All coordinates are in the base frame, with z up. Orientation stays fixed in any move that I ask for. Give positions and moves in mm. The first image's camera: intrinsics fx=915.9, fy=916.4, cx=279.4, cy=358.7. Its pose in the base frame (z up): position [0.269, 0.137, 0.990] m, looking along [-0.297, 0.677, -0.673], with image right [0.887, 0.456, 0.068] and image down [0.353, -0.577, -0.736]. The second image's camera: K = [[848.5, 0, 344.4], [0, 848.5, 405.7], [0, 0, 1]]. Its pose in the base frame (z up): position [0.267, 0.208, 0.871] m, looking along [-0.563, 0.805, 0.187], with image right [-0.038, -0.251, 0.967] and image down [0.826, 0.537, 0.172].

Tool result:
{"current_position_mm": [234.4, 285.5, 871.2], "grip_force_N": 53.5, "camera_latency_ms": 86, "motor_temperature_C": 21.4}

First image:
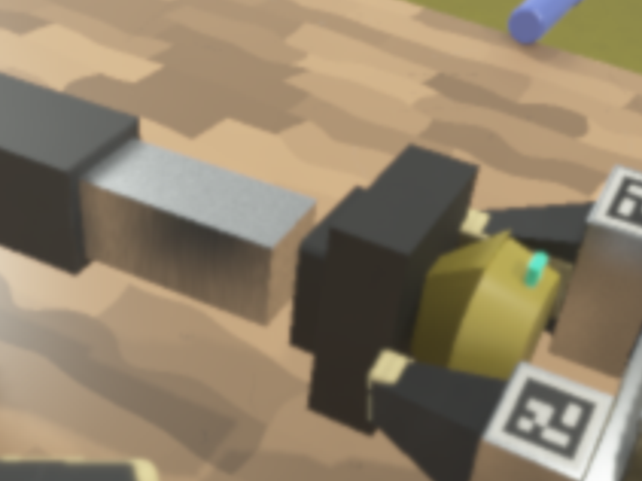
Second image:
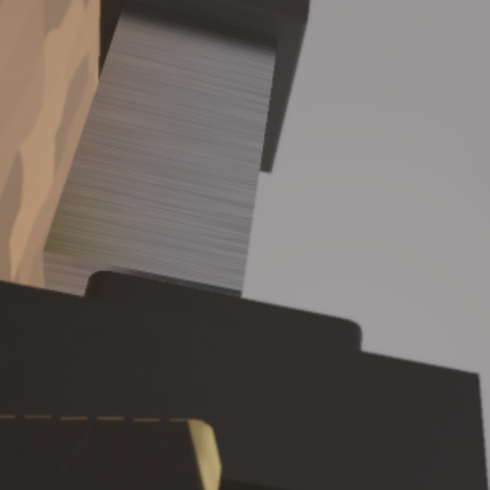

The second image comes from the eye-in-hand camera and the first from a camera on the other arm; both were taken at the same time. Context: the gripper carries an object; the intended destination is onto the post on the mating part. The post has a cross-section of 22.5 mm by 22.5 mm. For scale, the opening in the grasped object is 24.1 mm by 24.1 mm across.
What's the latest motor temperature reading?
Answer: 21.4 C
